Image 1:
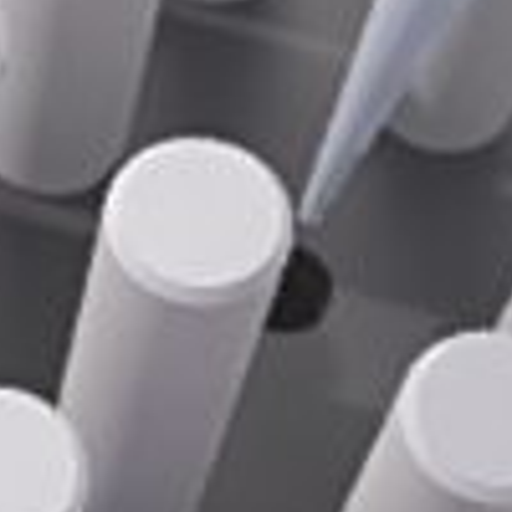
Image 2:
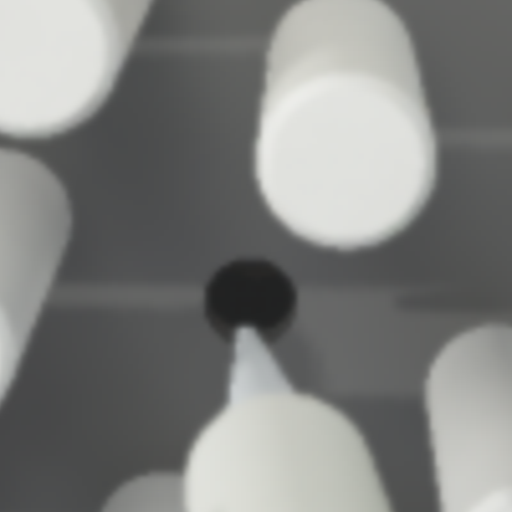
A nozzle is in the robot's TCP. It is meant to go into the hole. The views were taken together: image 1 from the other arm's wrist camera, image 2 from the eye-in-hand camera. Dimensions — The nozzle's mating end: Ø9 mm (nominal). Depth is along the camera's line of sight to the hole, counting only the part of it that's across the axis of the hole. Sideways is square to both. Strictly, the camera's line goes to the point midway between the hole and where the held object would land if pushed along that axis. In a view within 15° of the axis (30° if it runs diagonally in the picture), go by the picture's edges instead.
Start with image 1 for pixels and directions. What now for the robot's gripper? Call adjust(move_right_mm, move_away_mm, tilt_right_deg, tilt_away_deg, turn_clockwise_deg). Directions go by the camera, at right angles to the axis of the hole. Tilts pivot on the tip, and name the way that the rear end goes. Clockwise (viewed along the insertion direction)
adjust(0.0, -0.2, -4, -4, 0)
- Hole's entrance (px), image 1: [282, 288]
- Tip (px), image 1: [308, 216]
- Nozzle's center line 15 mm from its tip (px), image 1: [358, 118]
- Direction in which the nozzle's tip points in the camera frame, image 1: [-0.12, 0.35, 0.93]
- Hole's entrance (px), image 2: [250, 303]
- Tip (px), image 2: [247, 335]
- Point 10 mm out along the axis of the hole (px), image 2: [247, 330]
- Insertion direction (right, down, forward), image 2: [0.00, -0.26, 0.97]
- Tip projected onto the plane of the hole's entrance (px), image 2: [250, 300]
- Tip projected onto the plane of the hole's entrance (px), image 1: [283, 286]
